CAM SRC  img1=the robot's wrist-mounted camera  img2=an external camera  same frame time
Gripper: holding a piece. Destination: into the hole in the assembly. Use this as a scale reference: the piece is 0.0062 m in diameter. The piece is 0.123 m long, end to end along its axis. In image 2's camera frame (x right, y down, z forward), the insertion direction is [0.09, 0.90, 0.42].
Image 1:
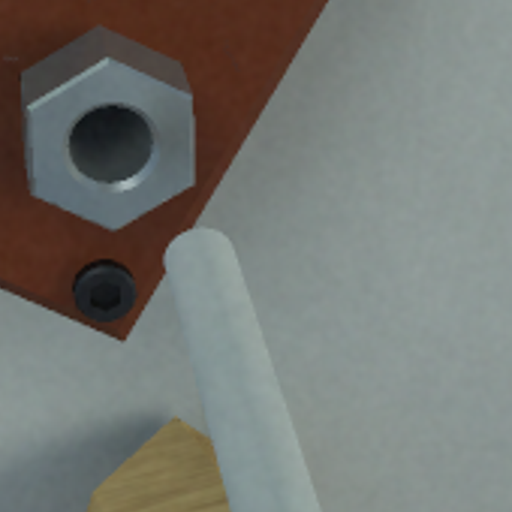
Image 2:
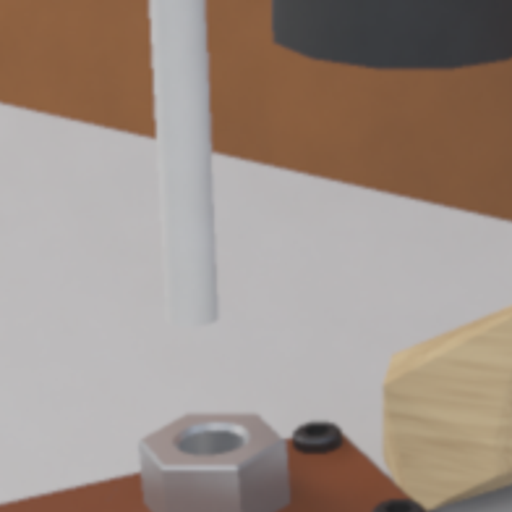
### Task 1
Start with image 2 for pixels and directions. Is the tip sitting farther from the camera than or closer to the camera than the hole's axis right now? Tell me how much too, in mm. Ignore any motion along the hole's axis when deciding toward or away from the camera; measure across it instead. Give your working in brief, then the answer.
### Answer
Image 2: tip at (192, 318), hole at (211, 438)
Image 1: tip at (199, 258), hole at (111, 147)
Let g be the gap along the axis, d the offset away from image 2's camera, and s the offset to the right in image 2
s ≈ -0.9 mm
In image 2 it looks 14.2 mm out along the axis: 0.91 g + 0.41 d = 14.2
In image 1 it looks 11.1 mm out along the axis: 0.43 g + 0.77 d + 0.47 s = 11.1
Solving: g = 11.8 mm, d = 8.4 mm
So: Farther, 8.4 mm

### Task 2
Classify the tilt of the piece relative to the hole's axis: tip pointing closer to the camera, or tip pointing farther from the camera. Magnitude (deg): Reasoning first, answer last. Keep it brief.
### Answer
If it were straight, the piece would be seen about 68° from end-on
It's seen about 72° from end-on
Its tail end leans 72 - 68 = 4° farther from the camera, so its tip points closer to the camera
So: Closer, 4 degrees

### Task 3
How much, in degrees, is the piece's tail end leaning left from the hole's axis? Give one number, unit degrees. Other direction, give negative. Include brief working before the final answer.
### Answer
Tip at (192, 318)
30 mm back along its center line: (180, 65)
If it were straight, that would be at (169, 70)
The difference has a component of 11.0 px right
At about 8.84 px/mm, that's 11.0 / 8.84 = 1.2 mm
Its tail end leans asin(1.2 / 30) = 2° that way, so its tip points left
So: -2

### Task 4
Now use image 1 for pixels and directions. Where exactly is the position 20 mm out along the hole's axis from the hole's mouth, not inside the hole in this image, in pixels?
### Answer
(137, 250)

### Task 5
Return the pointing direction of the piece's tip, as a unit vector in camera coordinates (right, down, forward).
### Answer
[-0.04, -0.40, 0.92]

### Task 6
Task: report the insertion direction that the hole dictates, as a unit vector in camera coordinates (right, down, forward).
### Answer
[-0.02, -0.32, 0.95]

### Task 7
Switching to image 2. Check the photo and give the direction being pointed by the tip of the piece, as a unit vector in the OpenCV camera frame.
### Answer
[0.05, 0.93, 0.36]

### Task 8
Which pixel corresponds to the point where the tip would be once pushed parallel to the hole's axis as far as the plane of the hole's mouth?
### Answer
(200, 411)

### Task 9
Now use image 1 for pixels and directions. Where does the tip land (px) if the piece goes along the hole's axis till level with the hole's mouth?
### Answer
(180, 197)

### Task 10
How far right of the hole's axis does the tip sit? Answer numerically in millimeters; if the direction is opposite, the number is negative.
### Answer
4.9

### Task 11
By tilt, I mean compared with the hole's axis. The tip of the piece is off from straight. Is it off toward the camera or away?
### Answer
toward

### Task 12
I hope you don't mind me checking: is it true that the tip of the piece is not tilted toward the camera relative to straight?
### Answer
No
